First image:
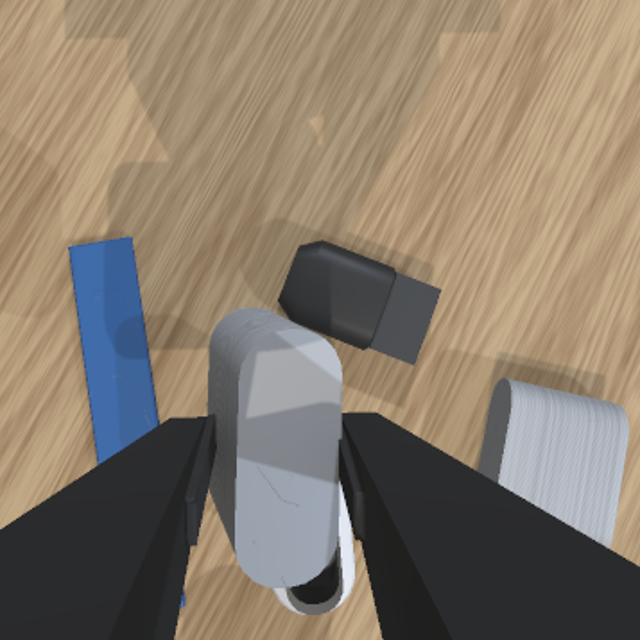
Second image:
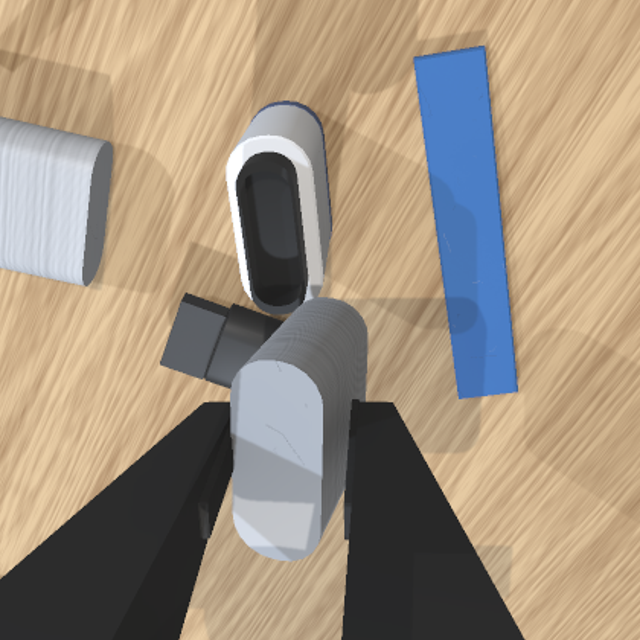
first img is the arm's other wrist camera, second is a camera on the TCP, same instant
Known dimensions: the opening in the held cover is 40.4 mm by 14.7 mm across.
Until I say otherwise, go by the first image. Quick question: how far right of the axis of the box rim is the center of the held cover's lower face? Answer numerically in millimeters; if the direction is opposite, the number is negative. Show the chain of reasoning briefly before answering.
Leading end at [249, 407], box rim at [309, 527]
Gap along the axis ≈ 15.1 mm
Pushed straight on, it lands at [251, 397]
Its miss has a component of 58.9 px left
Scale that way ≈ 4.19 px/mm
Offset = 58.9 / 4.19 = 14.1 mm
Final answer: -14.1
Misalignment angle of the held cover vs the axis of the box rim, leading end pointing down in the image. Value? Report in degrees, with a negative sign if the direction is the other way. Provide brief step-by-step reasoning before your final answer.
Leading end at [249, 407]
30 mm back along its center line: [283, 450]
If it were straight, that would be at [243, 434]
The difference has a component of 16.7 px down in the image
At about 5.8 px/mm, that's 16.7 / 5.8 = 2.9 mm
Its tail end leans asin(2.9 / 30) = 6° that way, so its leading end points up in the image
Final answer: -6
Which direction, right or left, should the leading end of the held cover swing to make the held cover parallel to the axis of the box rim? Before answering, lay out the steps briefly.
Leading end at [249, 407]
30 mm back along its center line: [283, 450]
If it were straight, that would be at [243, 434]
The difference has a component of 39.5 px right
At about 5.64 px/mm, that's 39.5 / 5.64 = 7.0 mm
Its tail end leans asin(7.0 / 30) = 13° that way, so its leading end points left
Final answer: Right
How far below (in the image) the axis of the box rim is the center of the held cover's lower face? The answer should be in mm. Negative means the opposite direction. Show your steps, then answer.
Leading end at [249, 407], box rim at [309, 527]
Gap along the axis ≈ 15.1 mm
Pushed straight on, it lands at [251, 397]
Its miss has a component of 130.0 px up in the image
Scale that way ≈ 4.33 px/mm
Offset = 130.0 / 4.33 = 30.0 mm
Final answer: -30.0
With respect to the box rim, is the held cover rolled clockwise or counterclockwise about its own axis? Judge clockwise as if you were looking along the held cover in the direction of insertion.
Clockwise
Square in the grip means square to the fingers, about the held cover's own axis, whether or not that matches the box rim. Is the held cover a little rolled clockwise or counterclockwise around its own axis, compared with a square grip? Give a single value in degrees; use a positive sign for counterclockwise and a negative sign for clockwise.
-3
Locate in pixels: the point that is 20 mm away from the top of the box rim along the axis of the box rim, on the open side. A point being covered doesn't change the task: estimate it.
[315, 559]
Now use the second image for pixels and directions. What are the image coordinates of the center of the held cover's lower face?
[327, 385]
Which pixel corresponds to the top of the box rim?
[271, 241]
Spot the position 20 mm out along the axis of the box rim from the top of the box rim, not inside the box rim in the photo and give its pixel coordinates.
[259, 276]
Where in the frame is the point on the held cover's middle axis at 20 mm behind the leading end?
[300, 427]
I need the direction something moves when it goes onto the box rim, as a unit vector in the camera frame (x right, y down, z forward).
[0.03, -0.40, 0.92]
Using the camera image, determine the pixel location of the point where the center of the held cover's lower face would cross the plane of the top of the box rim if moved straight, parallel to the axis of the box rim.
[331, 352]
